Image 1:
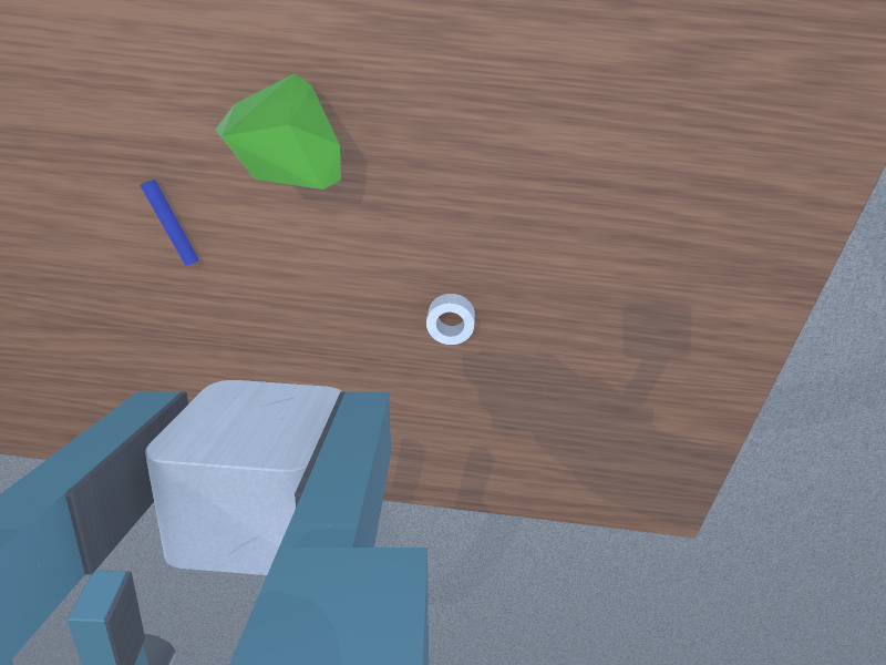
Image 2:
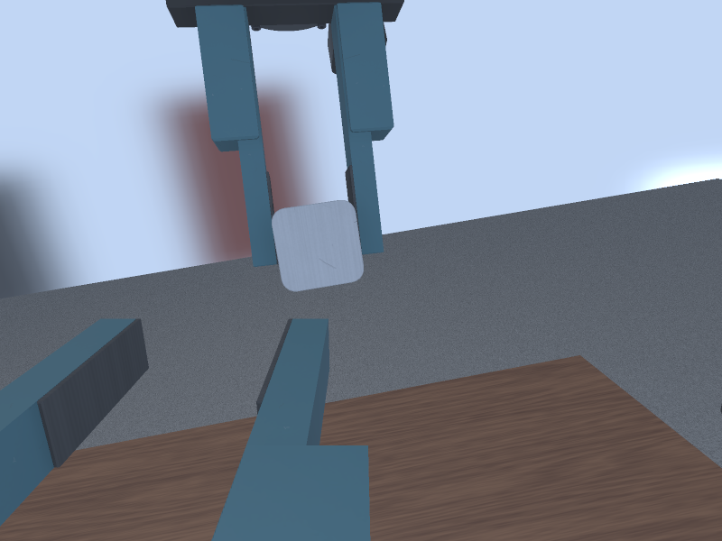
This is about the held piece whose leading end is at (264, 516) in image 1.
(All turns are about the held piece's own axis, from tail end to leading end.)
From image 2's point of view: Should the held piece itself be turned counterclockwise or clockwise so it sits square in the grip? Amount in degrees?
3° clockwise

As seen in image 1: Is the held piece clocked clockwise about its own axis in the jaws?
Yes
